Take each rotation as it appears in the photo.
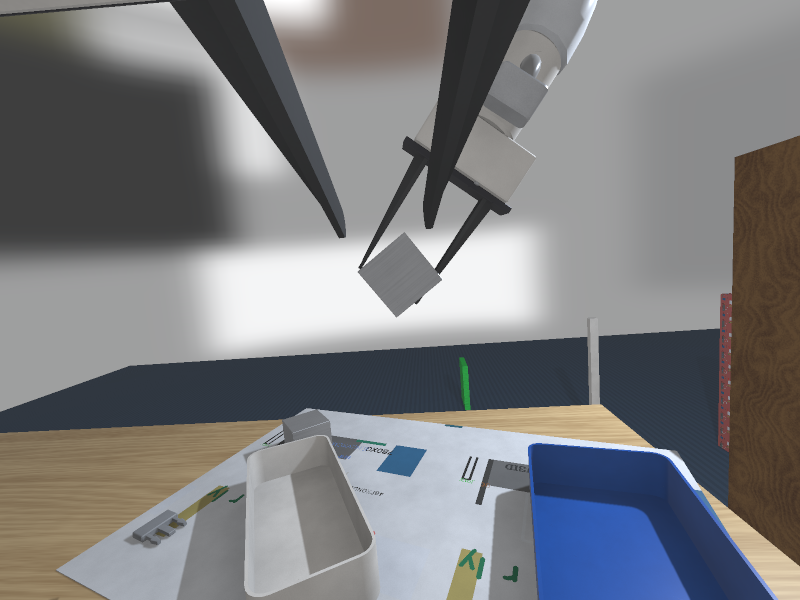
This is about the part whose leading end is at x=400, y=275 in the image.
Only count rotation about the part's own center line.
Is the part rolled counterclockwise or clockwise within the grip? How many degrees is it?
18° clockwise

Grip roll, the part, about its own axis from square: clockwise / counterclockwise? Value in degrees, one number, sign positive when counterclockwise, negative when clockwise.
-18
